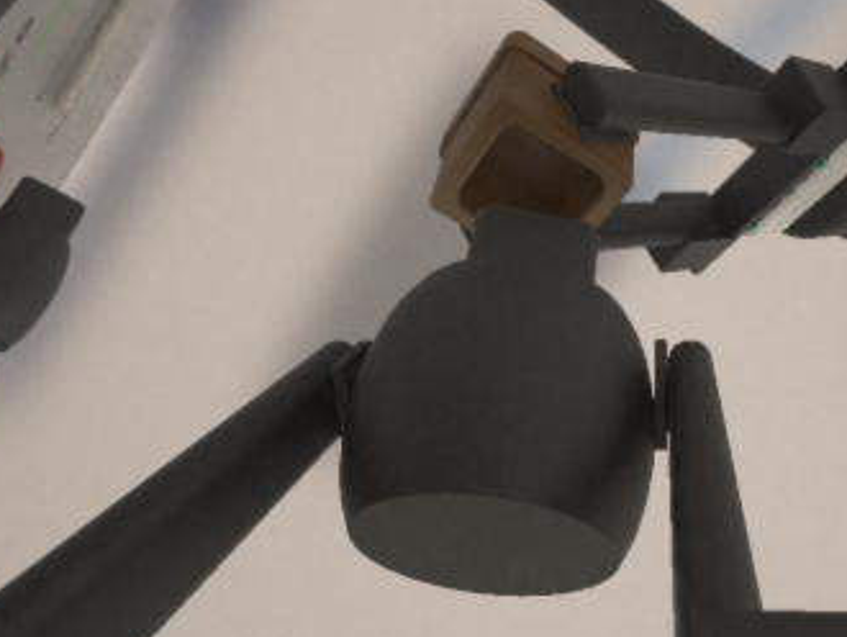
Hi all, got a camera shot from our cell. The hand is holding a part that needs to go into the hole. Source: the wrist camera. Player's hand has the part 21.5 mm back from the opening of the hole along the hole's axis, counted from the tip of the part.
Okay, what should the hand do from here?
Turn the part 23.9° clockwise, as seen from its tail end. Move the part 3.2 mm to the left and 1.3 mm nearer to the camera. Then guide it straight in.
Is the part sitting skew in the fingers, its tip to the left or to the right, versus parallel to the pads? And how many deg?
0.0°
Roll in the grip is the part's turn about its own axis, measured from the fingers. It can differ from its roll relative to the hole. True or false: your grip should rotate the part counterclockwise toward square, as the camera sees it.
True
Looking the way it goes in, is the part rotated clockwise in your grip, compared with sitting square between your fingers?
Yes
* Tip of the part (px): [532, 257]
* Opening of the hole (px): [529, 193]
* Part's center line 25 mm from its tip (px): [520, 335]
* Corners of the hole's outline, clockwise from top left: [508, 121], [610, 185], [547, 256], [451, 202]
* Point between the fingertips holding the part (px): [515, 378]
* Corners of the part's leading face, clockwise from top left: [481, 201], [598, 224], [578, 306], [472, 288]
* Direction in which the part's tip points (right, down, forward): [0.03, -0.76, 0.65]
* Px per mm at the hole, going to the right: 4.1
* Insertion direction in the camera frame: [0.03, -0.76, 0.65]
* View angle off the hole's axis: 36.9°
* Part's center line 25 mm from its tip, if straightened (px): [520, 335]
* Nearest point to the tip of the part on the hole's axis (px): [519, 250]
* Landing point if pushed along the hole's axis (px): [541, 200]
